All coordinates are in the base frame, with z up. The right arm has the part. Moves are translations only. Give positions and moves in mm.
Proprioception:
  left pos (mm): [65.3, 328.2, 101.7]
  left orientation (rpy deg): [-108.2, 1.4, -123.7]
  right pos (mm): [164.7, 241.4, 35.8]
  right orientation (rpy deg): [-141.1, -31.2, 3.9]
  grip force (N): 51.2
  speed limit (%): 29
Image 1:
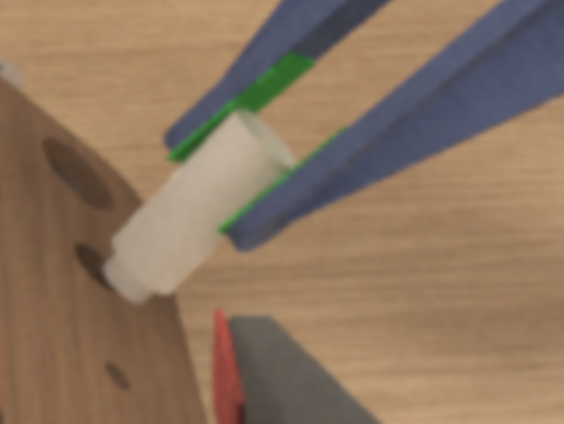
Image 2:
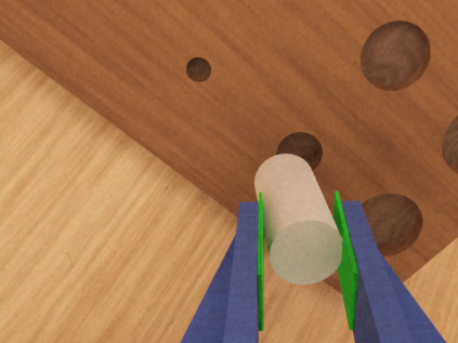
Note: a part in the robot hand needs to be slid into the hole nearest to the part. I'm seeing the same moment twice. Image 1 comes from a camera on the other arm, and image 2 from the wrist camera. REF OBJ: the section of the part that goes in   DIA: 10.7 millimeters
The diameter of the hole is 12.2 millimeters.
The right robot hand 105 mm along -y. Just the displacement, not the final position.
[0.0, -105.0, 0.0]
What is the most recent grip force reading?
51.2 N
